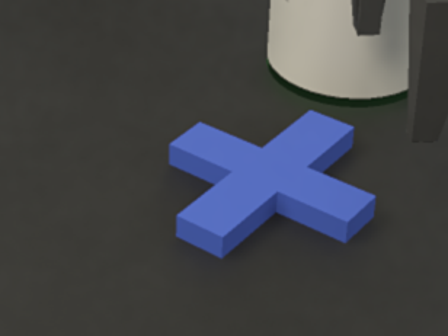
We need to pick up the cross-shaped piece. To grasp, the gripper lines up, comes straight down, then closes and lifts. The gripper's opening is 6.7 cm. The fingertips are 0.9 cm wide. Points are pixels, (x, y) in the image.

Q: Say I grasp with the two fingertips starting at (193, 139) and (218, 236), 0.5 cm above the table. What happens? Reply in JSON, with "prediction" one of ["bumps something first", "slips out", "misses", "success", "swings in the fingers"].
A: {"prediction": "bumps something first"}
